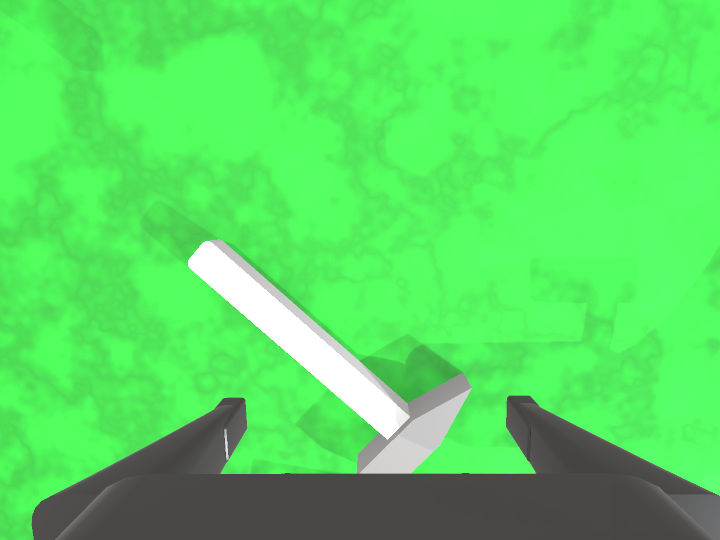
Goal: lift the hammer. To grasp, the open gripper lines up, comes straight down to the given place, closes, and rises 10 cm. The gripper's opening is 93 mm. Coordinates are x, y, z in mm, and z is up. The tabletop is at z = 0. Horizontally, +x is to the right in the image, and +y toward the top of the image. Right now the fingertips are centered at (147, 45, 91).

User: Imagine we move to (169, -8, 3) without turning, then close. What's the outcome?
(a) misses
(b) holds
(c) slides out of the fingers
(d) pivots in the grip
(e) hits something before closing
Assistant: b

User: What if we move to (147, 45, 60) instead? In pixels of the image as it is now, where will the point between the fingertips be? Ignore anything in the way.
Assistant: (374, 377)

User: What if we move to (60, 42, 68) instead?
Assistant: (167, 389)

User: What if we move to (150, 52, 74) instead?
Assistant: (381, 374)

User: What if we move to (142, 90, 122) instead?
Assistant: (355, 308)
